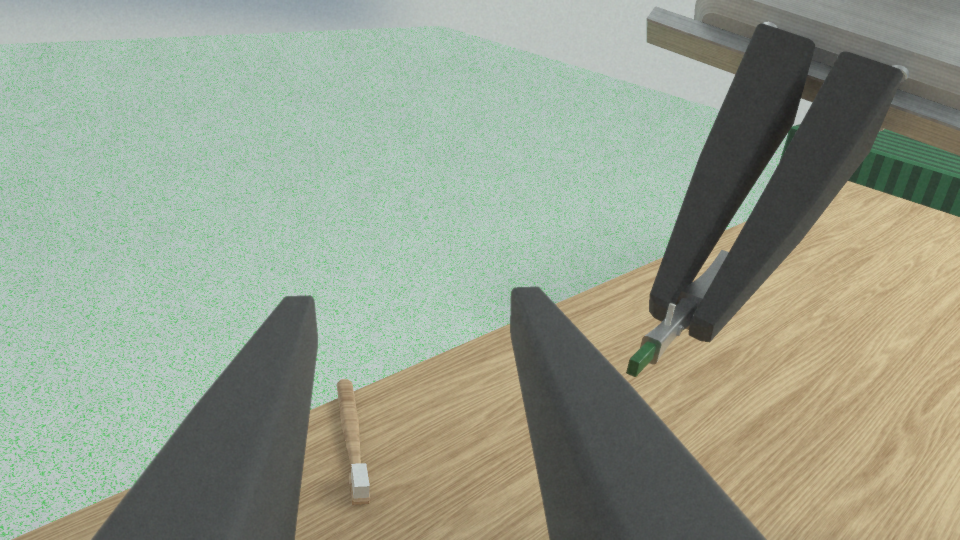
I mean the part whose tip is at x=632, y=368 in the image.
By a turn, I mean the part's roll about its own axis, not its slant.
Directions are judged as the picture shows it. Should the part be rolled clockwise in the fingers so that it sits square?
Yes
